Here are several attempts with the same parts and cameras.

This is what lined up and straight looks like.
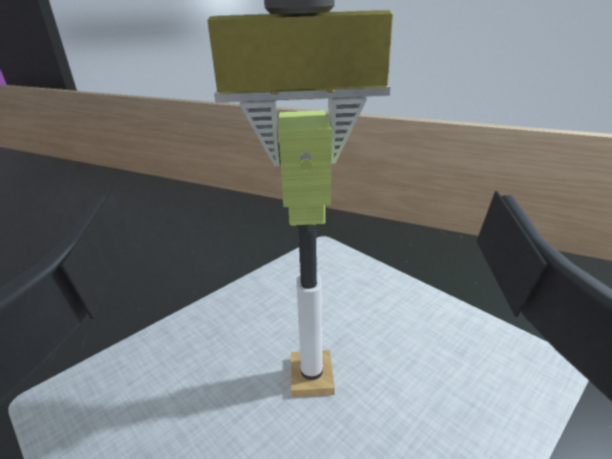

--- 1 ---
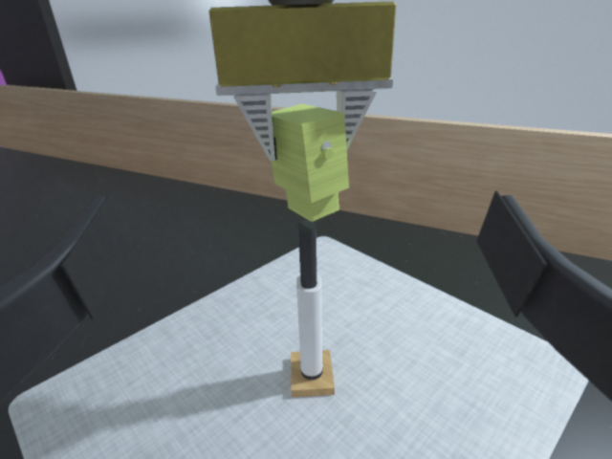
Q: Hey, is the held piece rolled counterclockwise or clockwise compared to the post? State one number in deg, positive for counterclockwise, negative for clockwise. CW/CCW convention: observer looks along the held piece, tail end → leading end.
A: 32

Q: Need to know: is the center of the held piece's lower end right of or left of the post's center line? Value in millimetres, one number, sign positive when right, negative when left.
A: 5.2

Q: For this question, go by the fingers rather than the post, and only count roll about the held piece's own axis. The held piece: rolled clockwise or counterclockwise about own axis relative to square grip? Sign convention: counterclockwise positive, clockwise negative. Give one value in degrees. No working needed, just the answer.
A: 31

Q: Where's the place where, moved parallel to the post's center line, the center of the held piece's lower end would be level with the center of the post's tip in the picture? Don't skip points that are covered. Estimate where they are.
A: (313, 226)

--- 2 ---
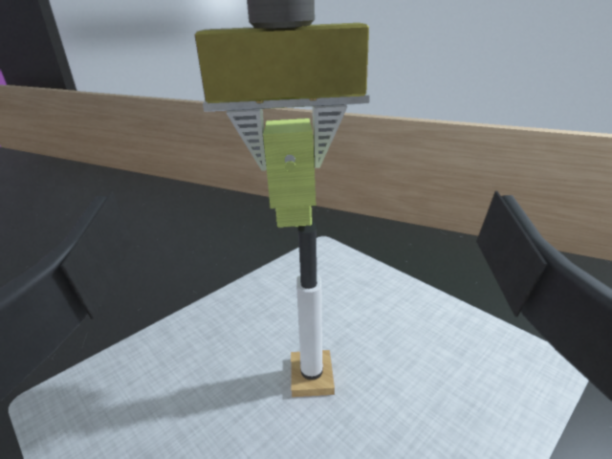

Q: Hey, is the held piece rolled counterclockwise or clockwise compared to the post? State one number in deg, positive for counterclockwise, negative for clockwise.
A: 0

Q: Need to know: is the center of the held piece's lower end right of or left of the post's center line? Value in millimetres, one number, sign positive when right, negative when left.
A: -9.3

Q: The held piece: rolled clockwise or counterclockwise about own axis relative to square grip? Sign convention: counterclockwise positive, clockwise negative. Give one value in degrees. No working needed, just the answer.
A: 0

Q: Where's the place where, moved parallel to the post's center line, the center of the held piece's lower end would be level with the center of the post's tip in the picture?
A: (294, 221)
